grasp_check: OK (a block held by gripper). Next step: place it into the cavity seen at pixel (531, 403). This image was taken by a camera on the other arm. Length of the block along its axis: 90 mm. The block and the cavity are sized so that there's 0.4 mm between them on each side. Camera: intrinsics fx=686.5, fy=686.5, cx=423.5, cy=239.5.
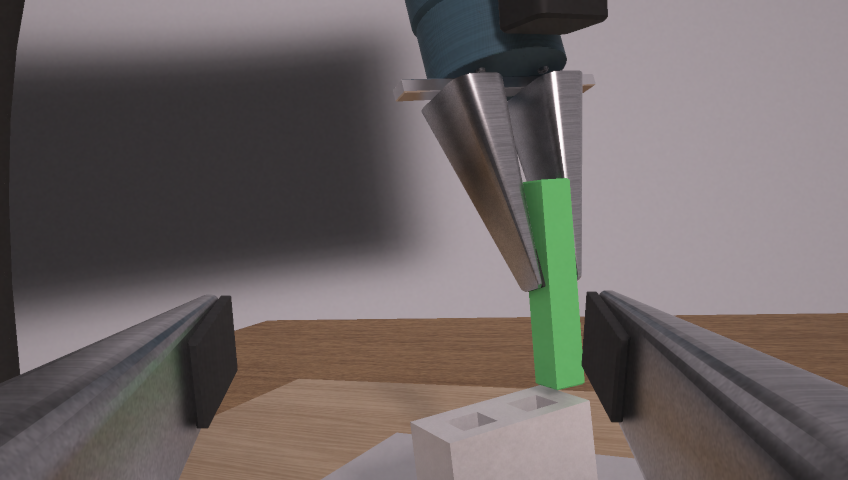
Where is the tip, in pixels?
(560, 384)

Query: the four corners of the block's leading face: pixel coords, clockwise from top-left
(538, 384), (562, 378), (582, 384), (557, 390)

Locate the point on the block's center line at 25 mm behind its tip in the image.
(555, 327)

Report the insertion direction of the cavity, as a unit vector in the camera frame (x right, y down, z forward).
[0.12, 0.99, 0.06]

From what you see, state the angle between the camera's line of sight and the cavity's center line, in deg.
72

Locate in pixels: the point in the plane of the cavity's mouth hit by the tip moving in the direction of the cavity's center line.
(561, 393)

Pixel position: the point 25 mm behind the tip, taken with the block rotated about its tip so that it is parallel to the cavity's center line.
(554, 328)

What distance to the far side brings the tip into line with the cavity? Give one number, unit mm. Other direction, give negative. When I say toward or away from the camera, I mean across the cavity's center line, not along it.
-11

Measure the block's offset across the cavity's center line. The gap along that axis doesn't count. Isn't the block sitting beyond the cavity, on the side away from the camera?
Yes

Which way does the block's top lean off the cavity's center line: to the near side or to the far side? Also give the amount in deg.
2 deg to the far side

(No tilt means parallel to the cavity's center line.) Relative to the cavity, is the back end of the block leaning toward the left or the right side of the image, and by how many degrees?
Toward the right side, 2 degrees

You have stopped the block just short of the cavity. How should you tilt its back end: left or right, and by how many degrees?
Left, 2°
